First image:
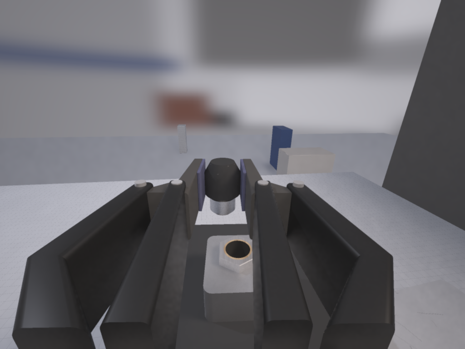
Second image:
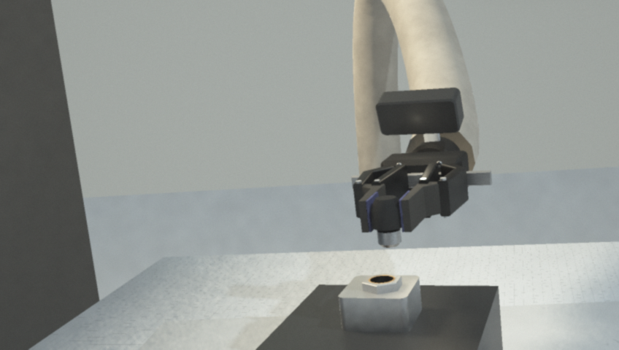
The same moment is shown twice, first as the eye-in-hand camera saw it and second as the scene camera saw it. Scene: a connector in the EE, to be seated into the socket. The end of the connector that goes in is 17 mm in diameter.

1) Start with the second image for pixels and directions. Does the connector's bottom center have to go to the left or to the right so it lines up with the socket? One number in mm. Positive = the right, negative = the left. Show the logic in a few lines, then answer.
Bottom at [390, 245], socket at [381, 279]
Gap along the axis ≈ 27.6 mm
Pushed straight in, it lands at [393, 282]
Its miss has a component of 11.5 px to the right
Scale that way ≈ 1.38 px/mm
Offset = 11.5 / 1.38 = 8.3 mm
Answer: -8.3
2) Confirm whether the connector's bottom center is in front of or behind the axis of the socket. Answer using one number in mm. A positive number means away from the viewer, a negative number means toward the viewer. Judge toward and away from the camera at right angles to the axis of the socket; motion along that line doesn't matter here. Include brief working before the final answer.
The second image: bottom at [390, 245], socket at [381, 279]
The first image: bottom at [222, 210], socket at [237, 248]
Let g be the gap along the axis, d the offset away from the second image's camera, and s the offset to the right in the second image
s ≈ 8.3 mm
In the second image it looks 23.5 mm out along the axis: 0.95 g + 0.31 d = 23.5
In the first image it looks 24.0 mm out along the axis: 0.74 g - 0.62 d - 0.24 s = 24.0
Solving: g = 27.6 mm, d = -8.9 mm
Answer: -8.9
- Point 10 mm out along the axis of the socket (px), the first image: [238, 237]
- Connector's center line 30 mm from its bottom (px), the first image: [222, 169]
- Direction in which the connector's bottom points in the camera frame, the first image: [-0.01, 0.93, 0.37]
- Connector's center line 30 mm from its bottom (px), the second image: [386, 204]
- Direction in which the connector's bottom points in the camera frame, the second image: [0.11, 0.98, 0.17]
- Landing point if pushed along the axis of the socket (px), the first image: [222, 243]
